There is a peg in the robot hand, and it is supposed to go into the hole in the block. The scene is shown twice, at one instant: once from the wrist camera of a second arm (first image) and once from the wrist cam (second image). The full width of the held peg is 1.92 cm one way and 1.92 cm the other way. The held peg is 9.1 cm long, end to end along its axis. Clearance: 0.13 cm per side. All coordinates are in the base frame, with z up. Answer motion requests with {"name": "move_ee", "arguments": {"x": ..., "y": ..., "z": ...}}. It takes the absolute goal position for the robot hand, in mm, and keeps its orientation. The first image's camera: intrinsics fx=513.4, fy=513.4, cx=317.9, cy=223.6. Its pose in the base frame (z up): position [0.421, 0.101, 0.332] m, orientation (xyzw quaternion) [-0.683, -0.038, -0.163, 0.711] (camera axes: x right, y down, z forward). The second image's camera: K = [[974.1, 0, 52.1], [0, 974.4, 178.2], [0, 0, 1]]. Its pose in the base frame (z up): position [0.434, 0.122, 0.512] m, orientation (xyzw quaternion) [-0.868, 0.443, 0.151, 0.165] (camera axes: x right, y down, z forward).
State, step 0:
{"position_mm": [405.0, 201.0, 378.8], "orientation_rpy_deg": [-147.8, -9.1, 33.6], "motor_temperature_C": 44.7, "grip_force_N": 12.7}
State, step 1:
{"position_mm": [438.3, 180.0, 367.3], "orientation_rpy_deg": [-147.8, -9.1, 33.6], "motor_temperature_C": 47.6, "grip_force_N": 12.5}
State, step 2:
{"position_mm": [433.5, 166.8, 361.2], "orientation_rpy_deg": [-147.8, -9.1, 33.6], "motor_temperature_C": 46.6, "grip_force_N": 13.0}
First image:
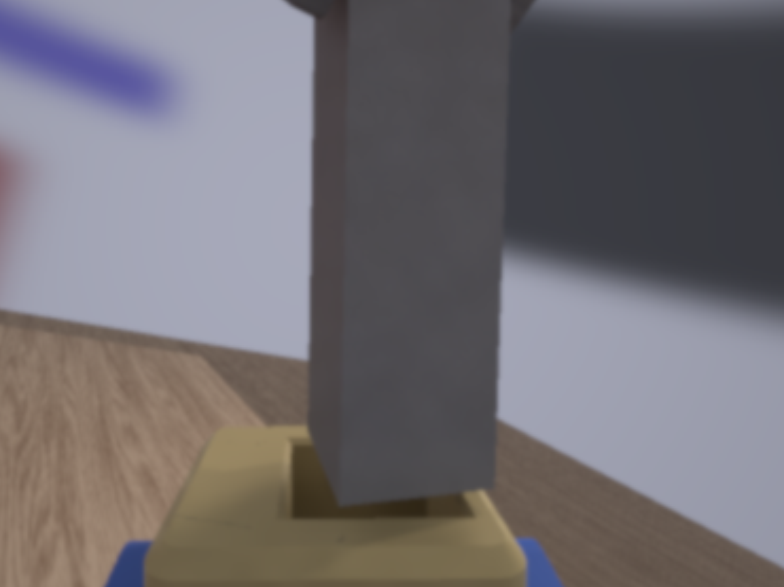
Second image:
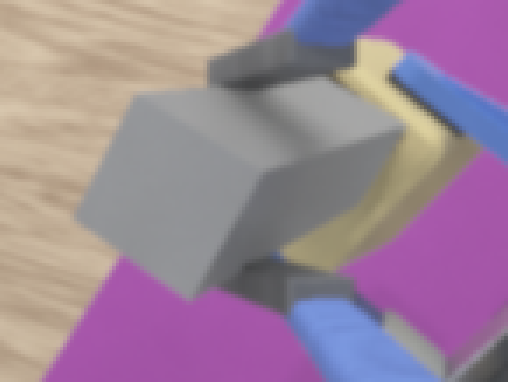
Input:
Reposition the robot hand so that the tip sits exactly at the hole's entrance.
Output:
{"name": "move_ee", "arguments": {"x": 432.1, "y": 170.5, "z": 357.2}}

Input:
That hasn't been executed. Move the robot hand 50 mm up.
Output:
{"name": "move_ee", "arguments": {"x": 433.5, "y": 166.8, "z": 411.2}}
